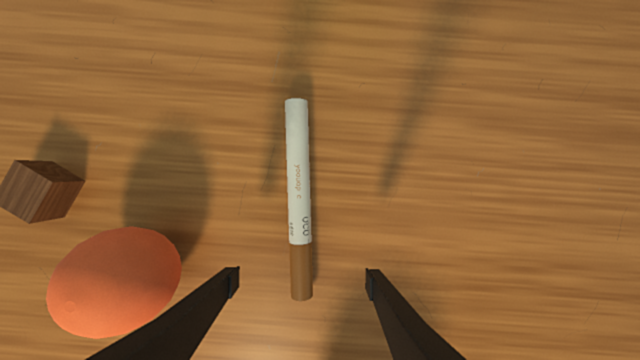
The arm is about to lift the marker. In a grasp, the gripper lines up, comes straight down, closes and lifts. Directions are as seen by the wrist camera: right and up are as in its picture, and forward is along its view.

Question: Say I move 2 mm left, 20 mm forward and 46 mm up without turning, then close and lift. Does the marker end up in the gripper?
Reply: No.

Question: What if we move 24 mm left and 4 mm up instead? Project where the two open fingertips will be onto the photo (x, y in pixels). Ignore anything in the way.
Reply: (200, 269) and (326, 271)

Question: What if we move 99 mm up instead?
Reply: (239, 112) and (365, 114)

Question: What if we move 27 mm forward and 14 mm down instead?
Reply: (252, 279) and (357, 281)
